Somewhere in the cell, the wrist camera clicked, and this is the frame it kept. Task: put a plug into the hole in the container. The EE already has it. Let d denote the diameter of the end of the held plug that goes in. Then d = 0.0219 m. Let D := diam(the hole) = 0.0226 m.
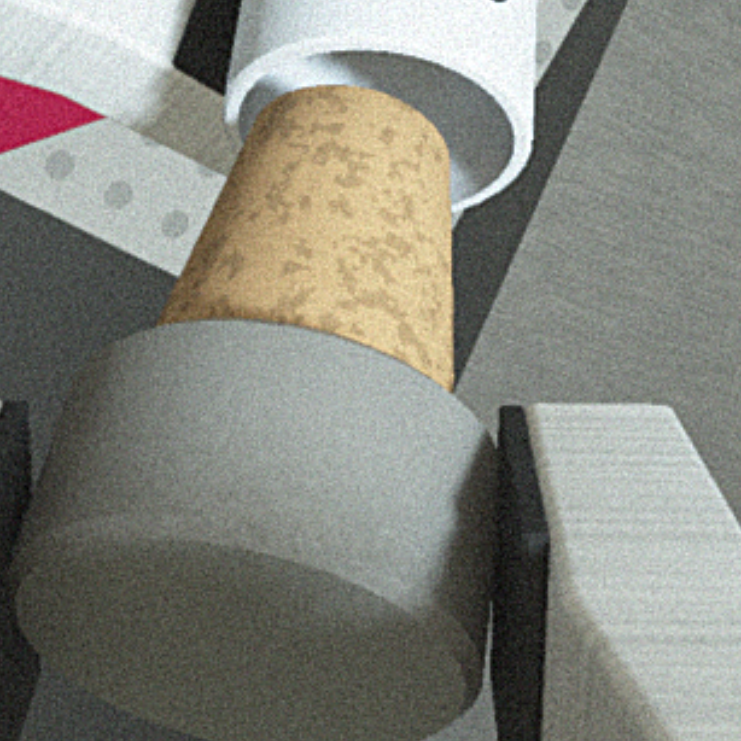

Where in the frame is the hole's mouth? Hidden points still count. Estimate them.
(375,136)
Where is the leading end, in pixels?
(349,155)
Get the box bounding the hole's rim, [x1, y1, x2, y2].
[238, 49, 515, 212]
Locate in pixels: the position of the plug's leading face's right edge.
(449,172)
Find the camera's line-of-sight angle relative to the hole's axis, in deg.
54.8
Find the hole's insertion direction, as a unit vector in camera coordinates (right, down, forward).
[0.10, -0.78, 0.62]
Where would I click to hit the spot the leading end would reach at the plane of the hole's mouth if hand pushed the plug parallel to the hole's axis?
(351,142)
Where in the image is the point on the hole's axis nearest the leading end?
(373,149)
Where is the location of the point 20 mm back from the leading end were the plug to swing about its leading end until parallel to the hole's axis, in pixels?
(322,378)
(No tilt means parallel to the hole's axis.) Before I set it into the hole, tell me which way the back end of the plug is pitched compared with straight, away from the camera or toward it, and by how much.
Toward the camera by 6.3°
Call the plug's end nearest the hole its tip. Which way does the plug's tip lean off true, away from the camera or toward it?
Away
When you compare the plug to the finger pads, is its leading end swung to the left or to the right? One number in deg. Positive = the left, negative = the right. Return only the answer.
-8.9
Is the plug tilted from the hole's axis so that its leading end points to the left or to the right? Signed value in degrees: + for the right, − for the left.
4.3
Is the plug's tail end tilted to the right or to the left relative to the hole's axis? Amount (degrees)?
4.3° left
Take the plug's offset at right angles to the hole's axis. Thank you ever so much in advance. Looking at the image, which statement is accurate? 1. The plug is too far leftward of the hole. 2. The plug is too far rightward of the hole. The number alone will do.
1
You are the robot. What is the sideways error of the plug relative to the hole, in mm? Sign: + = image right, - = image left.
-1.9 mm
